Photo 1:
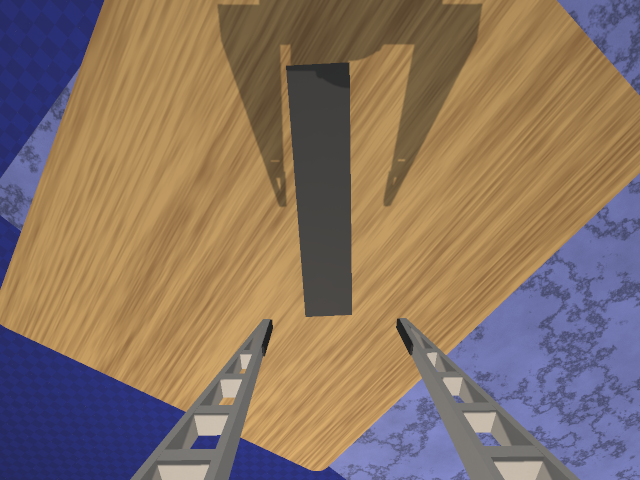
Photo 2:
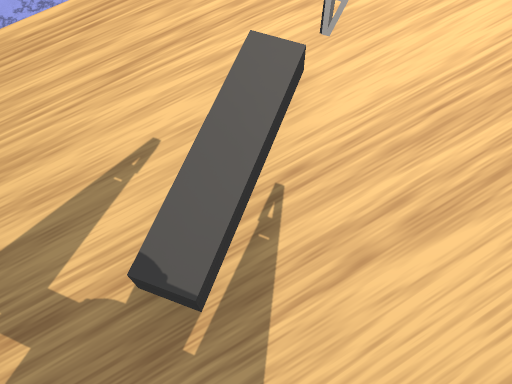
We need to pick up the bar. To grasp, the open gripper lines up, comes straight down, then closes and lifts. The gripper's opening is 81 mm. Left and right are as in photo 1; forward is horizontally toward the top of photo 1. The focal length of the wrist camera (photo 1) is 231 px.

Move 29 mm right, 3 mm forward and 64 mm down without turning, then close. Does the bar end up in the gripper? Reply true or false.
false

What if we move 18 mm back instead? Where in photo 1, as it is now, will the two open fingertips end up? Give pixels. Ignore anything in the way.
(274, 346) and (393, 345)

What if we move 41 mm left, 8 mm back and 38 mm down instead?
(232, 303) and (331, 302)

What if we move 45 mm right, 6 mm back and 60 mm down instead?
(335, 287) and (423, 286)

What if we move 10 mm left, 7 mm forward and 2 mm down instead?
(257, 312) and (381, 311)

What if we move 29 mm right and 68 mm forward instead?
(316, 221) and (457, 221)

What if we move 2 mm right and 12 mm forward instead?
(275, 307) and (401, 306)

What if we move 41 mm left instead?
(210, 323) and (334, 323)
